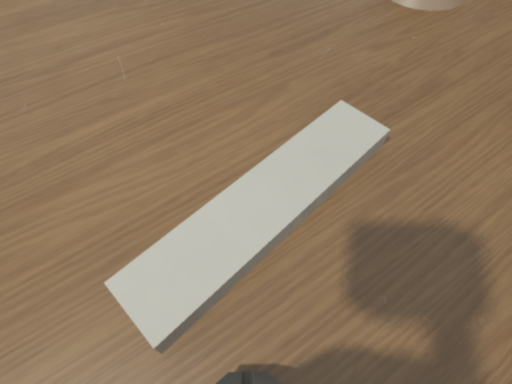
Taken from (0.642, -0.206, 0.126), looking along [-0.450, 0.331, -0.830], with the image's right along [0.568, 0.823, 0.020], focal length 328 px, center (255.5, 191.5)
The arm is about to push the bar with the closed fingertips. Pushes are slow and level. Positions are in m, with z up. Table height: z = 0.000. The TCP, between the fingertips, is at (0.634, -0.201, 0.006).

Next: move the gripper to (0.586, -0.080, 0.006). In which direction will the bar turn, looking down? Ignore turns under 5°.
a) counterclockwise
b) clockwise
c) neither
c

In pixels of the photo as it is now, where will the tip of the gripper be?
(392, 132)

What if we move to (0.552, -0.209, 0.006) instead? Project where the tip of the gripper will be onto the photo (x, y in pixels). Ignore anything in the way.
(122, 206)

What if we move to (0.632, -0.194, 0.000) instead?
(260, 358)

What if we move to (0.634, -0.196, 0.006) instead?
(259, 368)
